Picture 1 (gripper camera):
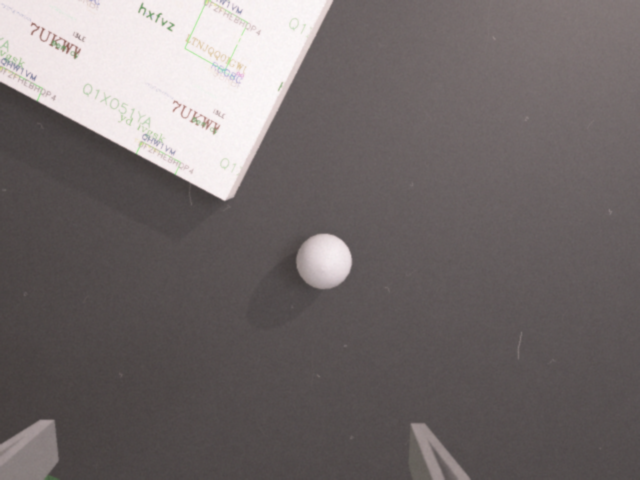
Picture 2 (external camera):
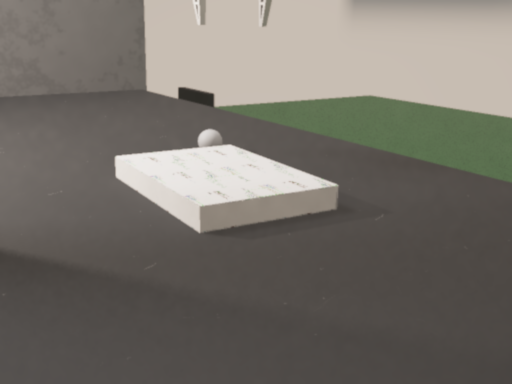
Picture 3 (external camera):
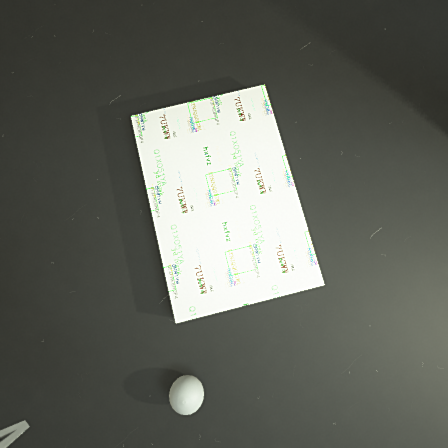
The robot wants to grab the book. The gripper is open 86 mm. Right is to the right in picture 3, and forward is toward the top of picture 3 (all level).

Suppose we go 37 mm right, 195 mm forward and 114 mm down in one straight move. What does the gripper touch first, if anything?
Nothing
